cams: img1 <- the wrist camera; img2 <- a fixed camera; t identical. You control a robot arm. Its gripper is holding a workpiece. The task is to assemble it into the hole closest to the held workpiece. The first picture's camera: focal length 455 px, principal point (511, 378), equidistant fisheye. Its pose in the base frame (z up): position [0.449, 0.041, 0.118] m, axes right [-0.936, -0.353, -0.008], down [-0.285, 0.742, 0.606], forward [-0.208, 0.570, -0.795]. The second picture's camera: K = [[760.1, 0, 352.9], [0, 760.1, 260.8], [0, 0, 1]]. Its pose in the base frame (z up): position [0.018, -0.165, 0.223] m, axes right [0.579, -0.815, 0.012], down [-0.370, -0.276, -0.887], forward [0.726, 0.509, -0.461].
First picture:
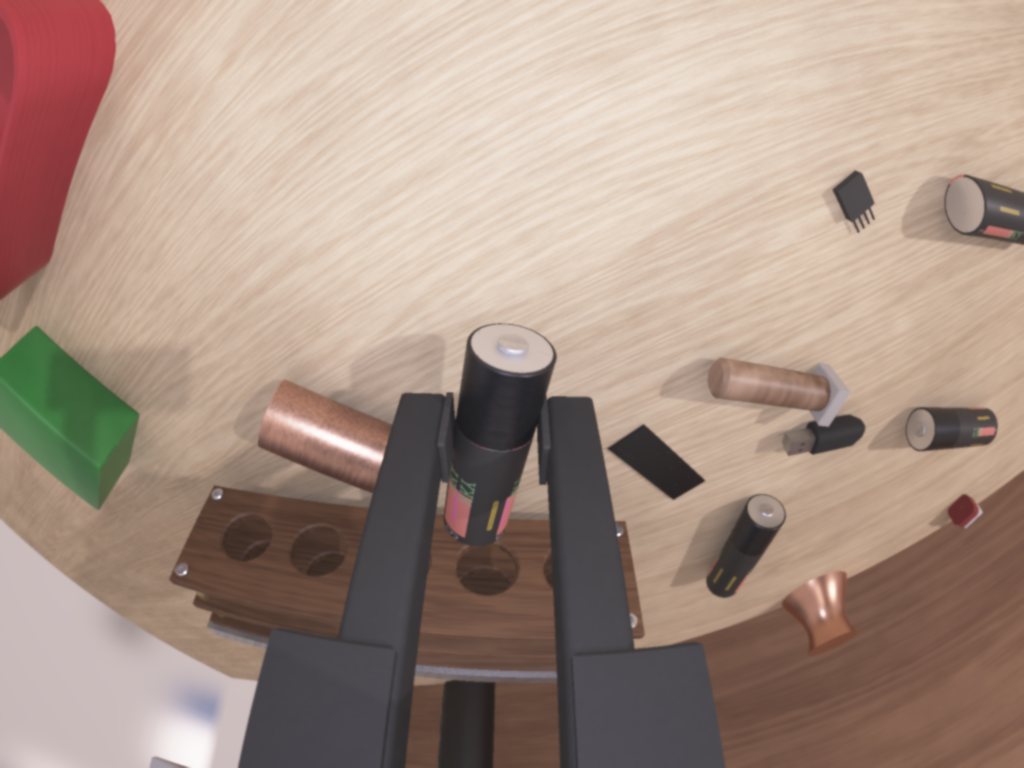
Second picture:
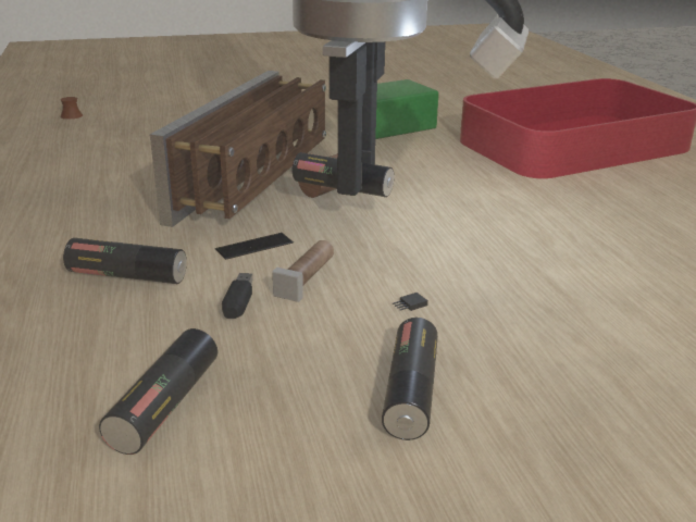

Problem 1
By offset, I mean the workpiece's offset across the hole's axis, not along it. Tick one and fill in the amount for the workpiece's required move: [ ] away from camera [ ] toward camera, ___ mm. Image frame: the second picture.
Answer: Toward camera, 5.7 mm
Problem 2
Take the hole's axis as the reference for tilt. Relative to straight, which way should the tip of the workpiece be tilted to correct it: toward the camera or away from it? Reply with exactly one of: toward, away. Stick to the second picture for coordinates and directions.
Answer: toward
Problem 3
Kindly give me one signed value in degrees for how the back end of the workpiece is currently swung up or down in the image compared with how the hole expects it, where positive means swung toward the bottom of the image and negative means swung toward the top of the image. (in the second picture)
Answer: +2°
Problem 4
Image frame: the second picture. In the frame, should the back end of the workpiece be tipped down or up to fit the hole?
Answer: up
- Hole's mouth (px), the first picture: (486, 566)
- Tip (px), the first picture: (474, 520)
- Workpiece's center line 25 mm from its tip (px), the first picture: (484, 473)
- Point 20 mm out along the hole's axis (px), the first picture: (487, 538)
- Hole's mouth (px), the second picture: (264, 159)
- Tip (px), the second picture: (298, 166)
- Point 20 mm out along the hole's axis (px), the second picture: (289, 163)
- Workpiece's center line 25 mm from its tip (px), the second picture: (329, 172)
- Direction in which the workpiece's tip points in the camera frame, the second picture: [-0.91, -0.20, 0.37]
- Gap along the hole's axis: 0.0249 m
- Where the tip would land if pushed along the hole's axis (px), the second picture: (266, 162)
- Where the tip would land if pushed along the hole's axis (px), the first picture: (474, 557)
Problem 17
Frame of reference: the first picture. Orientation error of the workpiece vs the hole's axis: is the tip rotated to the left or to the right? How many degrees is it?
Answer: 6° left
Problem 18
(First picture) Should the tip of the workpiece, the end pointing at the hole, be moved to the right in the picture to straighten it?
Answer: Yes
